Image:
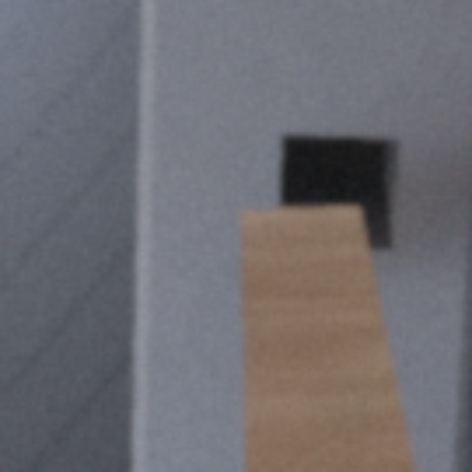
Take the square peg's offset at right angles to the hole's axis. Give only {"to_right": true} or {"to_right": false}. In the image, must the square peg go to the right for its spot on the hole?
{"to_right": true}

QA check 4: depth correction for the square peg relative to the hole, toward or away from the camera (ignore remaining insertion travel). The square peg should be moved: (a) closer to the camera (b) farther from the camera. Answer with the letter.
a

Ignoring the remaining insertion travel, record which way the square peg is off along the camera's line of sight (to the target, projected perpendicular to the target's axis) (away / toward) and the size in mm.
Away, 3.2 mm

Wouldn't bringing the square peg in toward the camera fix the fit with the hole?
Yes

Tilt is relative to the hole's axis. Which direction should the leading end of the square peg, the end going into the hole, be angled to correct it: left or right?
right

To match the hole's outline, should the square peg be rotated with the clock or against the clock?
with

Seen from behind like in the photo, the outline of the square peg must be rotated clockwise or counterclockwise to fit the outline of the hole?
clockwise

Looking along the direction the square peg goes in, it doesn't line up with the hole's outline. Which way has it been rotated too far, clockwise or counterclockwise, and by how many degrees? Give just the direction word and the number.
counterclockwise 3
